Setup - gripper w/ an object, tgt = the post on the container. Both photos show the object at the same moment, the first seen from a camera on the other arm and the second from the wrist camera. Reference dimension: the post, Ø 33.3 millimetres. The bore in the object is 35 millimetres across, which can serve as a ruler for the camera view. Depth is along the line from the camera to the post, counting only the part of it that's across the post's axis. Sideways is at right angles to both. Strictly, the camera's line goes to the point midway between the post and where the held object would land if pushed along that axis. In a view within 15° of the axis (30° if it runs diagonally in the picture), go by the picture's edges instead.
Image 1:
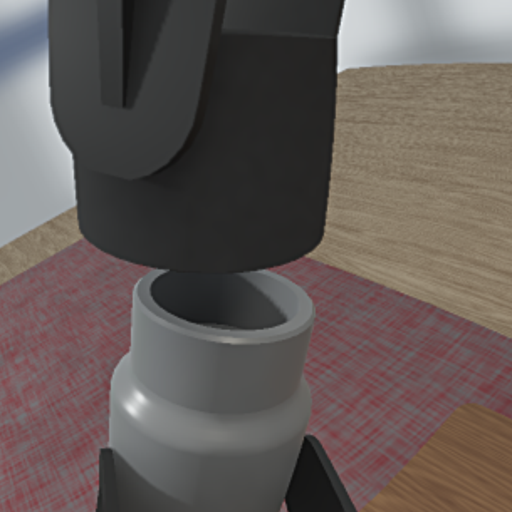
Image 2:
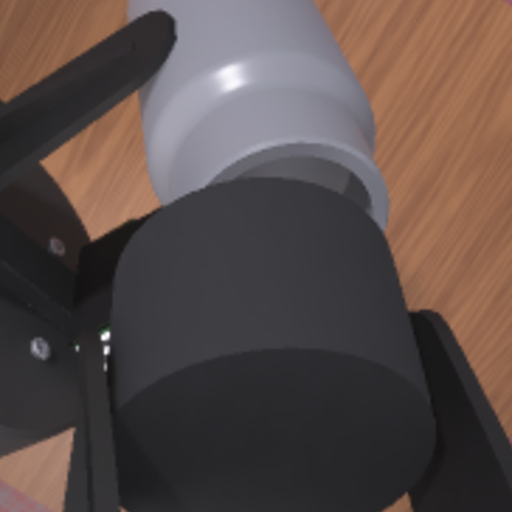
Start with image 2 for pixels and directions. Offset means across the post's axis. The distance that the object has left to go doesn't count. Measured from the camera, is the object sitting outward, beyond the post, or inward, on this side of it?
Inward
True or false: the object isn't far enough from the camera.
True
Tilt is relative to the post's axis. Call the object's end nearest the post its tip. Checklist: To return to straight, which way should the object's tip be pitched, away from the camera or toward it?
The tip should be pitched 2° toward the camera.
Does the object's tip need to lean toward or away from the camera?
It needs to lean toward the camera.
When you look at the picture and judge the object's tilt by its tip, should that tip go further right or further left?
The tip should go further left.
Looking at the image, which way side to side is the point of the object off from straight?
Right
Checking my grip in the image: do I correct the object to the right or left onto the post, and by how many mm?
Right, 7 mm
